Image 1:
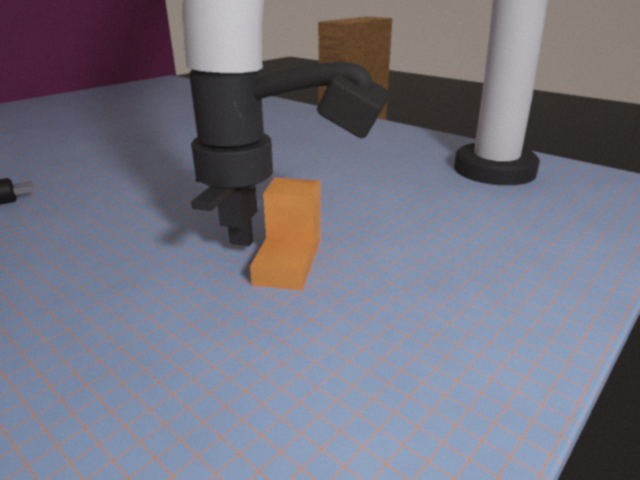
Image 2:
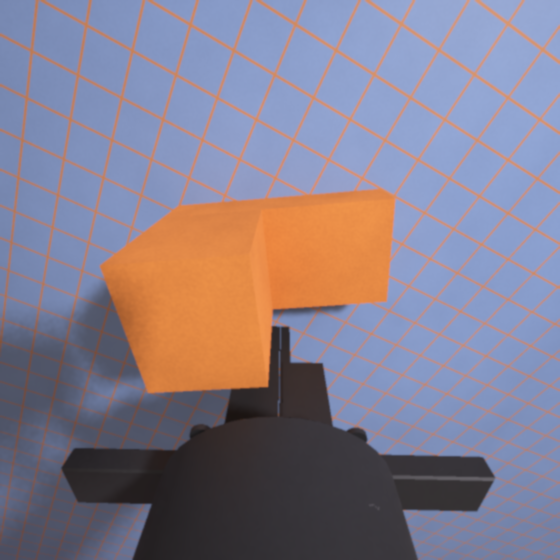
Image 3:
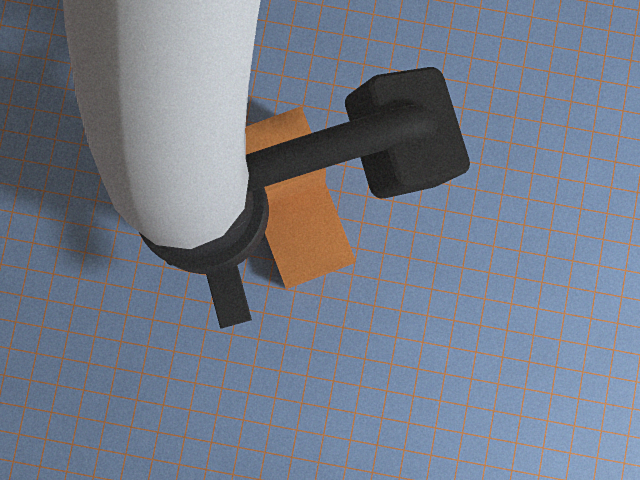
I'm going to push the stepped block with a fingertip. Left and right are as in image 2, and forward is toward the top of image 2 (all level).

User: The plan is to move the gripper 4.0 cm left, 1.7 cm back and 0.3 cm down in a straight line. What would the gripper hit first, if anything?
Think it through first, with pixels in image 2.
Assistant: Path of the gripper's tip: [280, 341] to [193, 366]
Height above the table: 1.0 cm to 0.7 cm
Nothing is in the way.
Answer: Nothing
